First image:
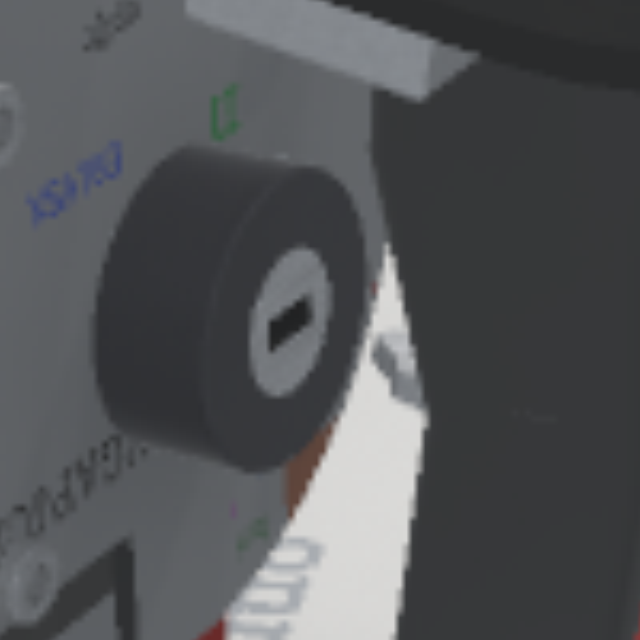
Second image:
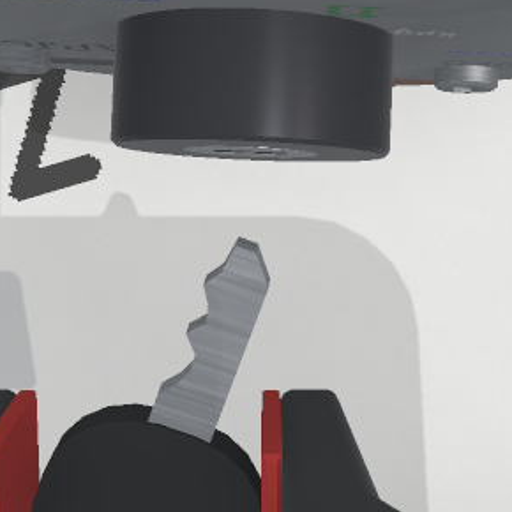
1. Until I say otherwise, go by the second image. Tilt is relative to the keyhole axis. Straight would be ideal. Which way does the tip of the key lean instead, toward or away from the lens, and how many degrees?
Toward the lens, 20°
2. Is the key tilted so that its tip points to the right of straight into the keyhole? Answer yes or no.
yes
